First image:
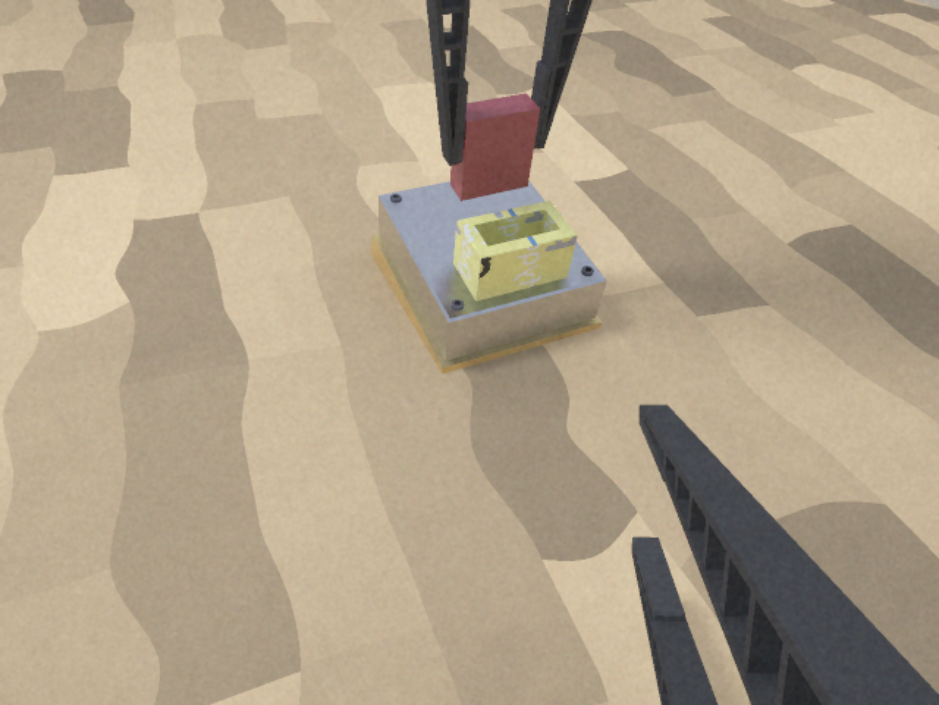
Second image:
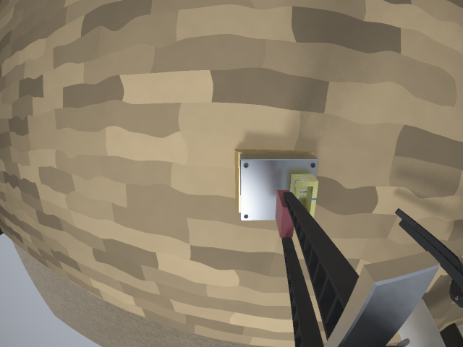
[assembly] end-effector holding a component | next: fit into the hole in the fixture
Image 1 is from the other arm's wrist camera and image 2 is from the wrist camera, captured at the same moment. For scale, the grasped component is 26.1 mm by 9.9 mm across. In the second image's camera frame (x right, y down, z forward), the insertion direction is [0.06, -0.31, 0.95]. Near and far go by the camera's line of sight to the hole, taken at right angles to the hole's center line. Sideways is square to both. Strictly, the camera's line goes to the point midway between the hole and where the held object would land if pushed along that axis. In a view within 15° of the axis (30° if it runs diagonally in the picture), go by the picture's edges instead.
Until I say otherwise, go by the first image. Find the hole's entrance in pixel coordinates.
(517, 227)
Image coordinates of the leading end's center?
(489, 185)
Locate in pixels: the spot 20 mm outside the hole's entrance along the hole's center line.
(525, 178)
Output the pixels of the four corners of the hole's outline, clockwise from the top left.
(473, 225), (545, 209), (560, 229), (487, 246)
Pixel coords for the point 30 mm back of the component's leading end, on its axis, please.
(497, 109)
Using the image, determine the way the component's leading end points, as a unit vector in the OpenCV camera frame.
[-0.07, 0.65, 0.76]
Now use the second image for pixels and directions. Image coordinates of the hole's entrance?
(305, 201)
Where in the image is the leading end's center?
(281, 204)
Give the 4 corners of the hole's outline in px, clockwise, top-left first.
(300, 186), (313, 186), (309, 214), (297, 215)
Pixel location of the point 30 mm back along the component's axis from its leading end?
(287, 222)
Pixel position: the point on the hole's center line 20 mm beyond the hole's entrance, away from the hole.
(311, 211)
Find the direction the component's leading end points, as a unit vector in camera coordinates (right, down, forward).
[0.06, -0.32, 0.95]
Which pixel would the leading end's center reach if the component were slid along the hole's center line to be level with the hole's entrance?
(281, 202)
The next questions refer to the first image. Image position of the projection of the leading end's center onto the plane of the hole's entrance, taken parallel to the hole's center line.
(488, 191)
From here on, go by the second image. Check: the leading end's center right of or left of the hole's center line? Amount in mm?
Left, 19.6 mm
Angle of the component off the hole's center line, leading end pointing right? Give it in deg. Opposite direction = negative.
0
